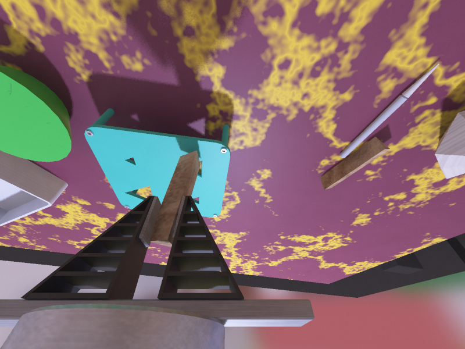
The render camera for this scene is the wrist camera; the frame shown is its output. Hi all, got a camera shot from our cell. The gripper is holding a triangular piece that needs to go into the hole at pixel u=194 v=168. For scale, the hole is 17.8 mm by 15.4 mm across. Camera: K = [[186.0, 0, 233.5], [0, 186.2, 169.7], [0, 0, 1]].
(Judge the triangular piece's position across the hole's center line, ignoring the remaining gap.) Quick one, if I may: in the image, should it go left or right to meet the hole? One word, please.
right
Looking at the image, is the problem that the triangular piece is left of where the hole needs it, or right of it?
It's left of it.
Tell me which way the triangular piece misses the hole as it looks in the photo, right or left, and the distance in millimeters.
Left, 3.9 millimeters
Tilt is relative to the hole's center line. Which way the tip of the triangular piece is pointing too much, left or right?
It points too much to the right.
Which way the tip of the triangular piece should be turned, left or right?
It should be turned to the left.
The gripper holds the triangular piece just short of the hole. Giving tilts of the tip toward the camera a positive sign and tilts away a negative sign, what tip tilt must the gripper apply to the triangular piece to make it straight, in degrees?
-8°
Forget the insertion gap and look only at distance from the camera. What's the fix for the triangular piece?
Move it away from the camera.
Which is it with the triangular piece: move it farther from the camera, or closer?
Move it farther from the camera, 15.9 mm.
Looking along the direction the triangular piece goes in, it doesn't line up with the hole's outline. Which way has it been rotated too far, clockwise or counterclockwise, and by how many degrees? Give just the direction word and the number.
counterclockwise 8
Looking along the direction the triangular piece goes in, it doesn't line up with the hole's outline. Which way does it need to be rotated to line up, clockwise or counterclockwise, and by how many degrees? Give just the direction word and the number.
clockwise 8
